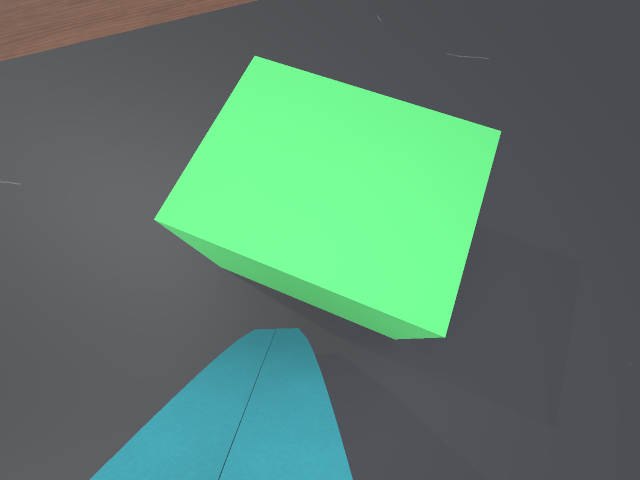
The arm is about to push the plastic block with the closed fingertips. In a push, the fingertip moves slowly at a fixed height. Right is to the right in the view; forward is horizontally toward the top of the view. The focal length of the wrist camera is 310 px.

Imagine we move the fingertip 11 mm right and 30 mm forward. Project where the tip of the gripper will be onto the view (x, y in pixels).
[309, 270]

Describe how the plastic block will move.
It slides along with almost no turn.
